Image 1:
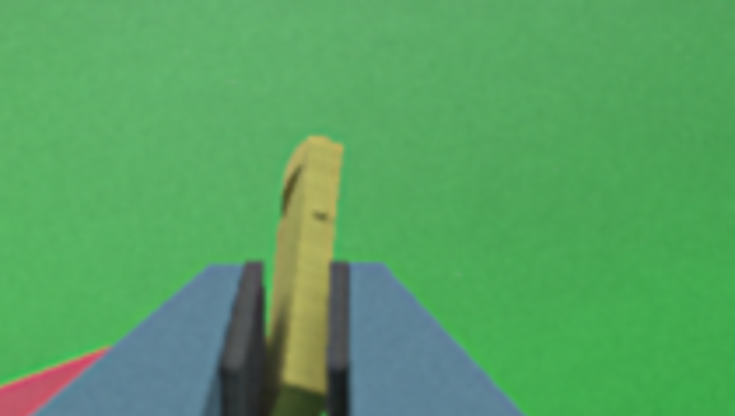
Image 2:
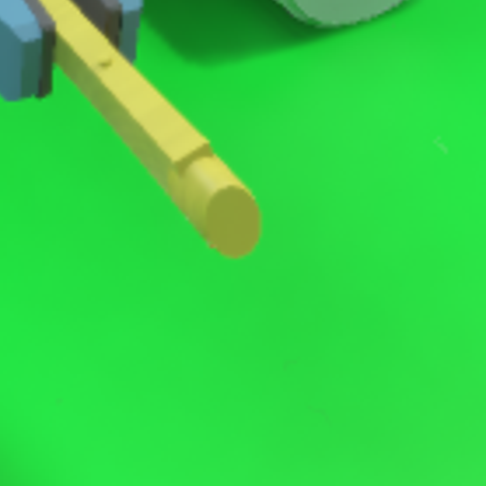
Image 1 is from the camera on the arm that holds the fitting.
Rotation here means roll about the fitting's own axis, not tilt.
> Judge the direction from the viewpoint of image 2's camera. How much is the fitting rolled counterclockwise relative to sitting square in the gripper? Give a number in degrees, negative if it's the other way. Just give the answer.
19
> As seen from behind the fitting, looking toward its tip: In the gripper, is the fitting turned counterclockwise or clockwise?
Clockwise
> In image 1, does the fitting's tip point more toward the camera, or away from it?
Away
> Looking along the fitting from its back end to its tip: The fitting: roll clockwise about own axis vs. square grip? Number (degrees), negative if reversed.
19
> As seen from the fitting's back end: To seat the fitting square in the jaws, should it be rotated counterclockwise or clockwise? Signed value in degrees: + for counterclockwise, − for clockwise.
19
